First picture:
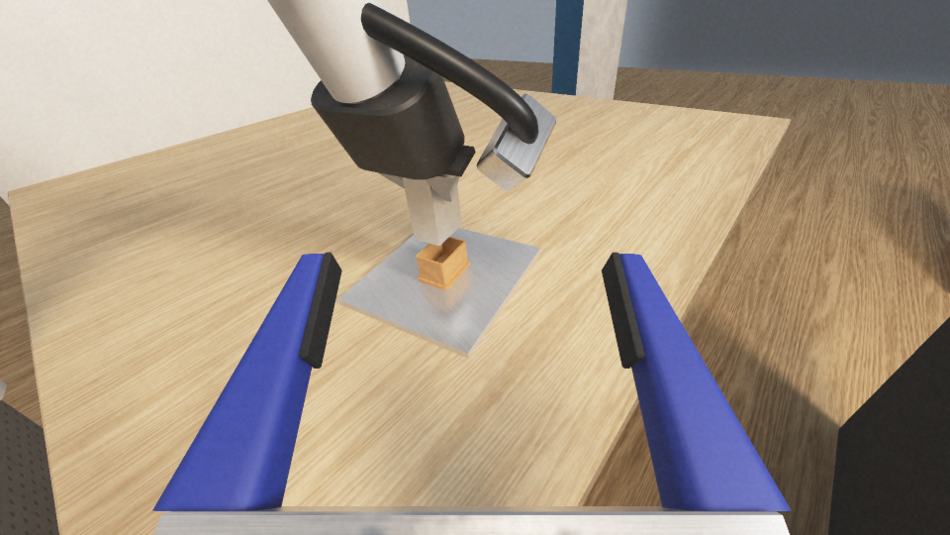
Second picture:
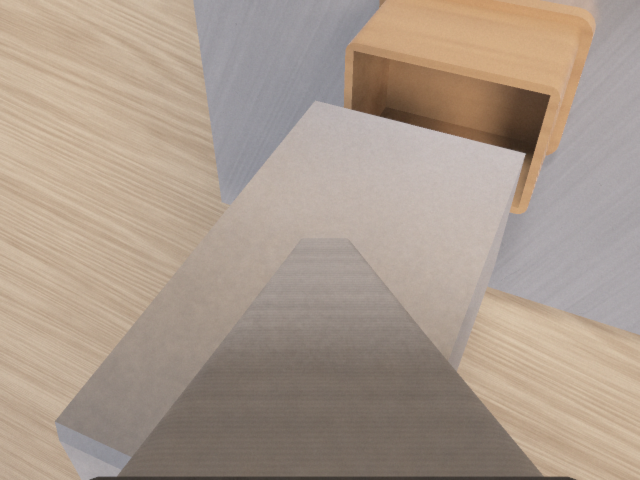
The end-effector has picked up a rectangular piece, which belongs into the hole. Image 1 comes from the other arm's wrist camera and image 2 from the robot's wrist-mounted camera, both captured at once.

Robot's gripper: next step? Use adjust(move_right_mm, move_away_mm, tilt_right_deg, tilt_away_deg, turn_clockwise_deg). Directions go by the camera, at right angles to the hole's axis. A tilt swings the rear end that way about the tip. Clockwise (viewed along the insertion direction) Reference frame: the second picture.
adjust(0.1, -0.1, 0, 0, 0)
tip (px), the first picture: (438, 233)
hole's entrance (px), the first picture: (441, 248)
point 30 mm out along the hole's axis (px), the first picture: (436, 220)
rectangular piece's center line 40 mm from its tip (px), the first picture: (432, 192)
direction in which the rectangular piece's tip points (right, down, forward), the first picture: [0.08, 0.80, 0.59]
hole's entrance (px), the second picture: (438, 131)
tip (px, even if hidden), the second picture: (410, 181)
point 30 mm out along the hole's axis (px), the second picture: (385, 228)
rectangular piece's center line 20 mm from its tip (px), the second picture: (370, 254)
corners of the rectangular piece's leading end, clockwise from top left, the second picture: (324, 104), (518, 153), (491, 254), (323, 204)
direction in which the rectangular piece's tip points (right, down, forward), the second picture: [0.41, -0.65, 0.64]
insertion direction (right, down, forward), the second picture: [0.41, -0.65, 0.64]
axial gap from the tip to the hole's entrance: 16.6 mm
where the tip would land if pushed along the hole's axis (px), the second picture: (437, 131)
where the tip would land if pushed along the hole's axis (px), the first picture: (441, 248)
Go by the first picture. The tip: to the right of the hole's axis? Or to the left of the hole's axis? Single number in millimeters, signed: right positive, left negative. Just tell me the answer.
0.0
